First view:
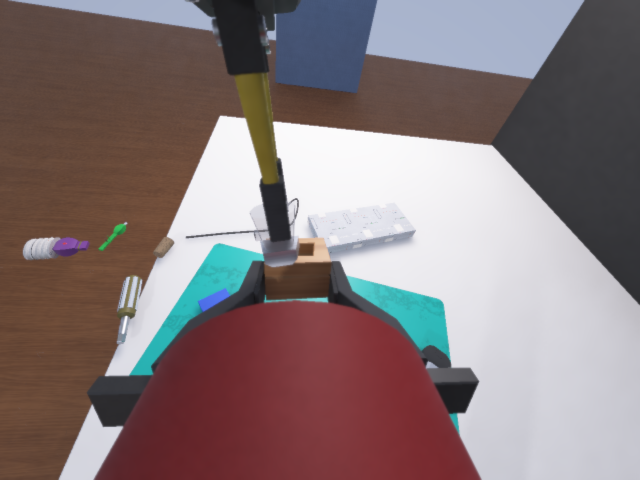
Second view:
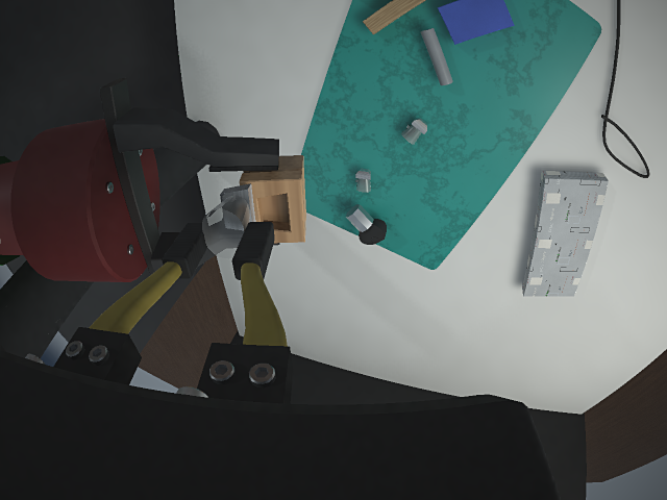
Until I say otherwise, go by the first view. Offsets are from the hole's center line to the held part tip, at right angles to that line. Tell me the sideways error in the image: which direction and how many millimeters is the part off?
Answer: Left, 7.1 mm
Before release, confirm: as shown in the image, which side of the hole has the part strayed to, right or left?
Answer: Left
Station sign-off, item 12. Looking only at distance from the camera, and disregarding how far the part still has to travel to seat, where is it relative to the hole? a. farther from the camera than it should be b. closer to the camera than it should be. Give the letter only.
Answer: b
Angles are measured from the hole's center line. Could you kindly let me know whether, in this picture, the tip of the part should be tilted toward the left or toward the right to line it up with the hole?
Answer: The tip should be tilted toward the left.
